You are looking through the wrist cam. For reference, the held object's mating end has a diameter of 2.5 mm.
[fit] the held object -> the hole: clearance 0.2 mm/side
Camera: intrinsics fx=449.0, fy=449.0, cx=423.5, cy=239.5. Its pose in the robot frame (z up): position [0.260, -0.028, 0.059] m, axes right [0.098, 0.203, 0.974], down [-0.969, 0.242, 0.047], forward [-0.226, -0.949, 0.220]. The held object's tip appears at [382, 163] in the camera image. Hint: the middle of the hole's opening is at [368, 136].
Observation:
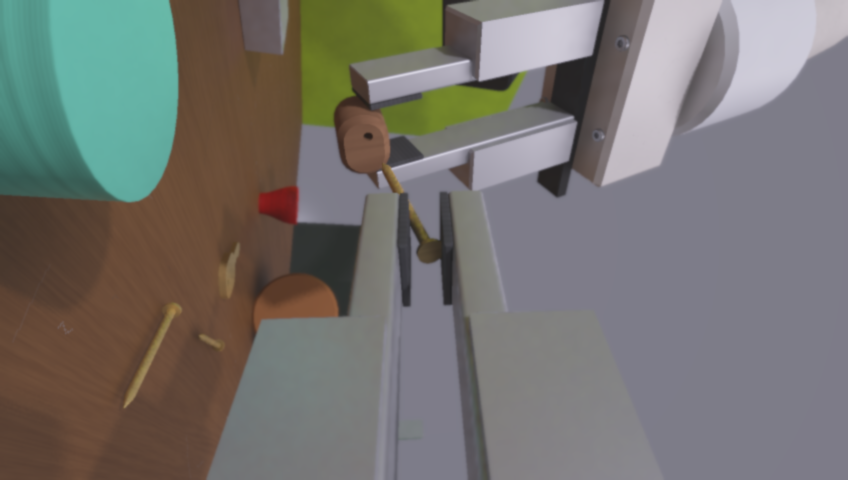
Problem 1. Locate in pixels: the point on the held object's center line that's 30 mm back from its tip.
[416, 225]

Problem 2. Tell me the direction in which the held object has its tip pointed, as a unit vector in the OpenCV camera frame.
[-0.31, -0.57, 0.76]

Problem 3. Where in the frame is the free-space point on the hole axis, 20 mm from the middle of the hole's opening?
[378, 172]

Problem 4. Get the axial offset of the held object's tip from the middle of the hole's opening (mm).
18.7 mm

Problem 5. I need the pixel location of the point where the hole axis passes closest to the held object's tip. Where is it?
[377, 170]

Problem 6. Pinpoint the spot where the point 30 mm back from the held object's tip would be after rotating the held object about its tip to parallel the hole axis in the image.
[404, 235]

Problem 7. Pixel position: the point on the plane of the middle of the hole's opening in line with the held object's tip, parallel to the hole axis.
[372, 130]

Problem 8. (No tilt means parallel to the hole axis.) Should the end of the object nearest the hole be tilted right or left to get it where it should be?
right

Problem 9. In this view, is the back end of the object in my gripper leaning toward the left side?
No

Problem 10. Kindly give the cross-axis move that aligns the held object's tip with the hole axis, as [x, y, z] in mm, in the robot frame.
[-1.9, -0.8, -1.2]

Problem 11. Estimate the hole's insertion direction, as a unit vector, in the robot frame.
[0.43, -0.90, -0.09]

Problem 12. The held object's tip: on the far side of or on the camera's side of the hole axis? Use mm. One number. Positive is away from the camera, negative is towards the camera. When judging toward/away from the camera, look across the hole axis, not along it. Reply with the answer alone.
-1.5

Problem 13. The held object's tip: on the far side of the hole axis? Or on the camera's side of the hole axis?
Camera's side

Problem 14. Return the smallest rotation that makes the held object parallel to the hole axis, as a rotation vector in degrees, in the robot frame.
[-4, -2, 5]

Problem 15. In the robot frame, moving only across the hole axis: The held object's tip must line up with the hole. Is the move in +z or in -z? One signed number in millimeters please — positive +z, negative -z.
-1.2

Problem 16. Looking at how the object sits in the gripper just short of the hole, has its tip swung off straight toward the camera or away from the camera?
Its tip has swung 3° away from the camera.
